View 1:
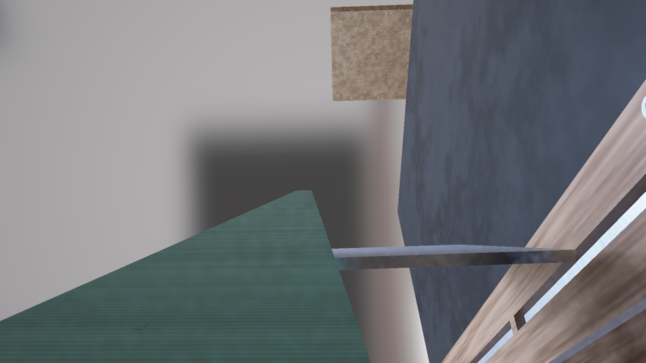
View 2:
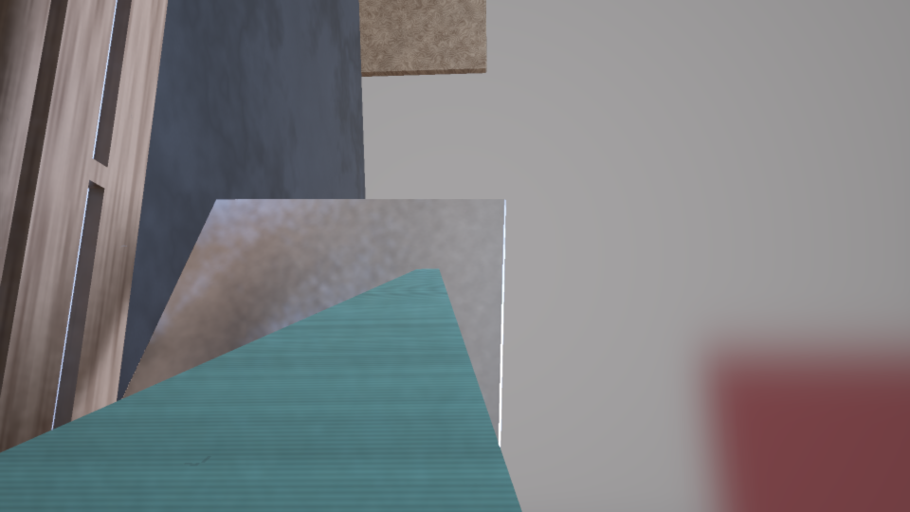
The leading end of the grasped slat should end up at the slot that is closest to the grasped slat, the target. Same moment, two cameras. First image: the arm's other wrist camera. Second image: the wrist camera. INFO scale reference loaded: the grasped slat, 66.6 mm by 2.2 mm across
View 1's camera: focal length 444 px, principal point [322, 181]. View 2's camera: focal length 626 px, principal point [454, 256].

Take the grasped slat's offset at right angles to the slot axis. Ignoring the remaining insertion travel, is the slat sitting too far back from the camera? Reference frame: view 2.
Yes.
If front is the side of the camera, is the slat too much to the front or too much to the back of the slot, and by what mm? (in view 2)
Too much to the back, 11.5 mm.
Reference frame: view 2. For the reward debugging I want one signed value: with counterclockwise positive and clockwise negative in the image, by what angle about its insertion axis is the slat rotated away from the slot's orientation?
-28°
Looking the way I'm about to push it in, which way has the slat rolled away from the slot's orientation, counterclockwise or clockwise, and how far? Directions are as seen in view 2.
Clockwise, 28°.
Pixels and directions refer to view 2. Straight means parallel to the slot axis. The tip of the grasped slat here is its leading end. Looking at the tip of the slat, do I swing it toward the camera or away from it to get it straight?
Toward
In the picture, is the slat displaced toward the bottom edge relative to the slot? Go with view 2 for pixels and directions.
No
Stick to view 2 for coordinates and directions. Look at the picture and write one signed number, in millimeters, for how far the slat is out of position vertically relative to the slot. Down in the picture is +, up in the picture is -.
-9.4 mm
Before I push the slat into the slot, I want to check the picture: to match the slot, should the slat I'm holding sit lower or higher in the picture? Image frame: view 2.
lower
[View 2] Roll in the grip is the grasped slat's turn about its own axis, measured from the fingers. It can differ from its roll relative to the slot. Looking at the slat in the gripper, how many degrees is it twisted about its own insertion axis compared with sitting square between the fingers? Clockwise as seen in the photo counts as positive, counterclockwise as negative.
-28°
